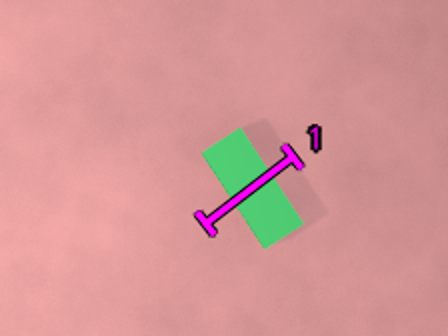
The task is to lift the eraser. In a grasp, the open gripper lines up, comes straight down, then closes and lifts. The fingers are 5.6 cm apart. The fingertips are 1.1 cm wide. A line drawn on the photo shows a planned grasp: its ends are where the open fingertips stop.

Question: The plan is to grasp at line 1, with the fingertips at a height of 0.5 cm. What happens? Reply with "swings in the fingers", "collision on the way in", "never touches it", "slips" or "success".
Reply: success
